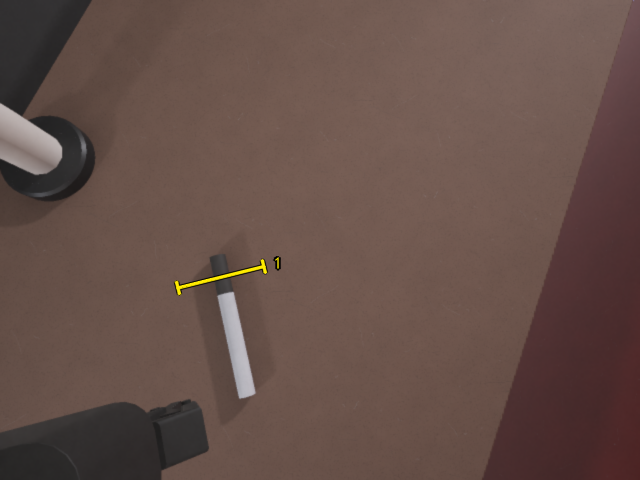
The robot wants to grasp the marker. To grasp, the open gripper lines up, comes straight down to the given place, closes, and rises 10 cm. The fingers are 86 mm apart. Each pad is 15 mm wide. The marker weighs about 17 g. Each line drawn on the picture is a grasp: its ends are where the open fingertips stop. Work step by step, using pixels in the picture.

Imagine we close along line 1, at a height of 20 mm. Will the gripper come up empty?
Open fingertips: [177, 287] and [263, 266]
Way in: clear.
Between the pads: nothing. They close 4 mm short of it.
Answer: Yes.
